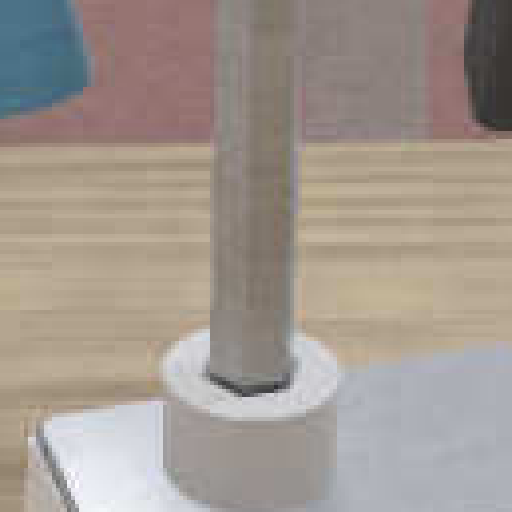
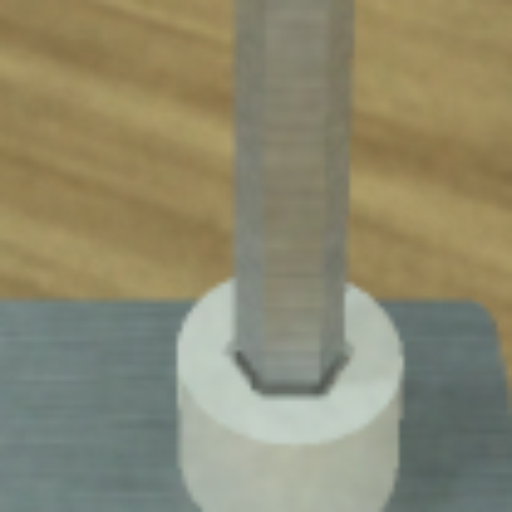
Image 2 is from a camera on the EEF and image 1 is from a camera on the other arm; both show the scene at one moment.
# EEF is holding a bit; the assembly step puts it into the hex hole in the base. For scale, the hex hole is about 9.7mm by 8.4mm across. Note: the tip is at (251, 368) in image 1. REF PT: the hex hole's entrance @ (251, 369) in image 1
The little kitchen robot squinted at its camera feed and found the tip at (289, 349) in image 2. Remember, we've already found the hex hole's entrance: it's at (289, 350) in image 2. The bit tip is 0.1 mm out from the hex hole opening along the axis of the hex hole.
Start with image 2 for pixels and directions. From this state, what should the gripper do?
It's lined up and straight, so push it straight in.
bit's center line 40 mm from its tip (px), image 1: (259, 31)
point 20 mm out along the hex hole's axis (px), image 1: (255, 207)
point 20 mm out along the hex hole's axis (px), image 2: (291, 167)
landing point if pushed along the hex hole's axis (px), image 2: (289, 350)
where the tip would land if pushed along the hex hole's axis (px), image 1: (251, 369)
